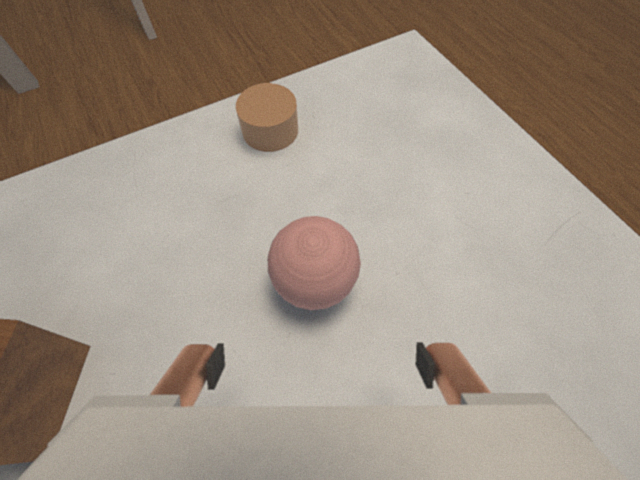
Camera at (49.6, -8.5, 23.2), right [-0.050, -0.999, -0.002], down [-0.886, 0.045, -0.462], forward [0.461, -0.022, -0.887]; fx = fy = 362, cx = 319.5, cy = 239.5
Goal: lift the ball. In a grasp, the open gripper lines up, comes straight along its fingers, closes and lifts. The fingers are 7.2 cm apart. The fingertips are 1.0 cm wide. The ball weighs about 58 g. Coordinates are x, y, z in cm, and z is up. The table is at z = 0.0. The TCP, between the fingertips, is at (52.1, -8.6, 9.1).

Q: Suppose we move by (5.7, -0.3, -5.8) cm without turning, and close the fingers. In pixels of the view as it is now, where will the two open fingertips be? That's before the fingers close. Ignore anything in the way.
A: (259, 272) and (381, 271)

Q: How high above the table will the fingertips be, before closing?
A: 3.3 cm

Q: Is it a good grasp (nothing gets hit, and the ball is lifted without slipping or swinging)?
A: Yes

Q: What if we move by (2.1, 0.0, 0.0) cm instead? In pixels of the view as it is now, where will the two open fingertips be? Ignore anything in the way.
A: (228, 301) and (406, 300)

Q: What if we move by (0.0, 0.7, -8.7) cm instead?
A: (248, 381) and (370, 380)

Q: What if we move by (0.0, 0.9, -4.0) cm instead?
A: (226, 370) and (377, 369)
